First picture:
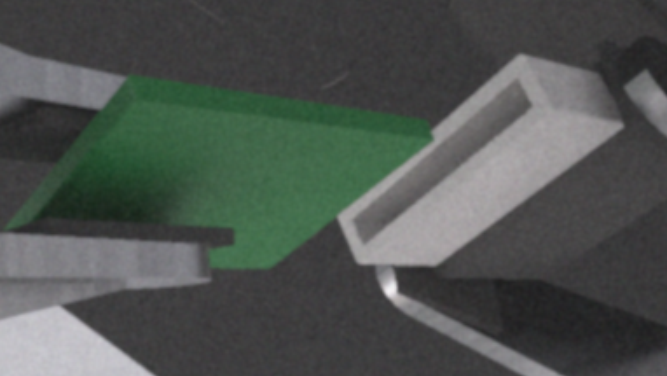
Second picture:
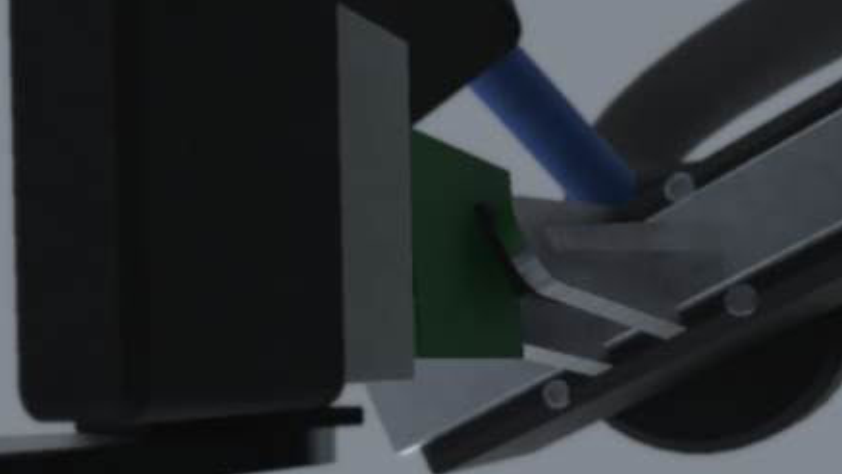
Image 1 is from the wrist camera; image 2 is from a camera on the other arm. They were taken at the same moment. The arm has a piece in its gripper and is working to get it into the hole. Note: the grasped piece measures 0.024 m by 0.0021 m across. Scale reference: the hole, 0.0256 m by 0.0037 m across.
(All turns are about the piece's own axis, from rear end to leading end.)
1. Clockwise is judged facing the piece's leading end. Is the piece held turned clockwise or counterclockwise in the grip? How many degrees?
Clockwise, 22 deg

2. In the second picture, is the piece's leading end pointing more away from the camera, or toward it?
Toward
